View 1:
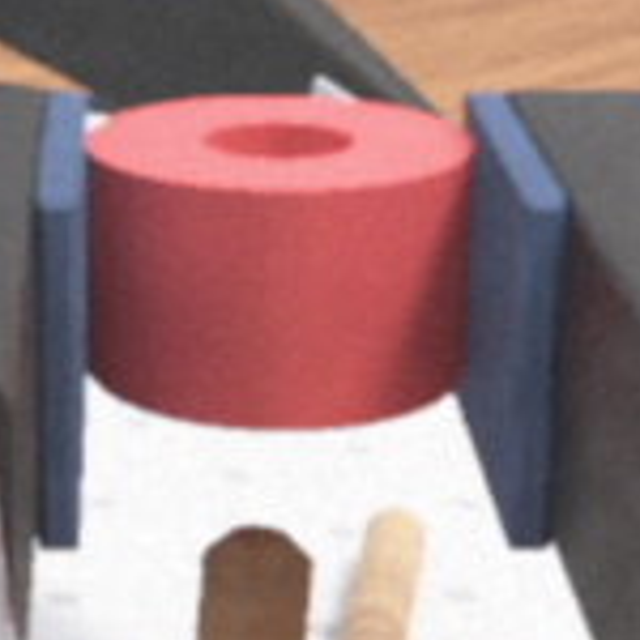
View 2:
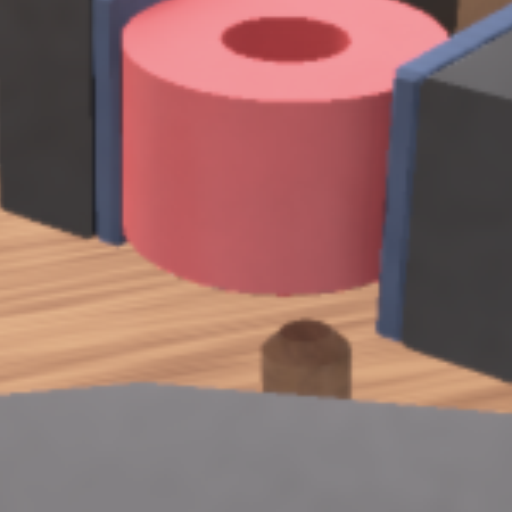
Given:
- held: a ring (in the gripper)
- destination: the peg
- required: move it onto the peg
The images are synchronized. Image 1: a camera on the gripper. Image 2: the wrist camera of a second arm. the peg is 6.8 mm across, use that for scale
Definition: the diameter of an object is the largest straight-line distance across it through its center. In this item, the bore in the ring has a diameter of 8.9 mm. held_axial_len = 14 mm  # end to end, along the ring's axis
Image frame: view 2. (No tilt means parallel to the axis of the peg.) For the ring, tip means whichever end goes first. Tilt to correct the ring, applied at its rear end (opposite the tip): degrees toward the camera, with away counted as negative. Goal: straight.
-3°

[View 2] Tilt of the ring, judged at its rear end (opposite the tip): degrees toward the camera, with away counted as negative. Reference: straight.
3°

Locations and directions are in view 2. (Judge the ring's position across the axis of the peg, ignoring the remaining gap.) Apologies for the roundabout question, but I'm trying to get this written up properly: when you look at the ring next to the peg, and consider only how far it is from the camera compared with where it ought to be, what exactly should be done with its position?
Move it farther from the camera

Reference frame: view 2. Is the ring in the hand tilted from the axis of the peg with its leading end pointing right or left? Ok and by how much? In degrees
3° left

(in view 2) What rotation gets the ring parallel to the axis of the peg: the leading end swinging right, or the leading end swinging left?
right
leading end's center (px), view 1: [274, 370]
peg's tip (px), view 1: [260, 536]
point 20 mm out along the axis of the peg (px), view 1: [291, 211]
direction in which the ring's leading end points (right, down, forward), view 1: [0.00, 0.96, 0.28]
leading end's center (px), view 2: [278, 227]
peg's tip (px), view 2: [305, 330]
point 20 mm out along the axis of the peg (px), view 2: [301, 71]
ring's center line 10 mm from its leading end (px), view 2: [283, 95]
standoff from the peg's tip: 9.4 mm
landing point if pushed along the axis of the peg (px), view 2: [280, 345]
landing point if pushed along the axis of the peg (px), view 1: [260, 516]

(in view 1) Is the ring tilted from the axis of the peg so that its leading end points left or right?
right

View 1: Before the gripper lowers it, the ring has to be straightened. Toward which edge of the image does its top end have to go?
Right
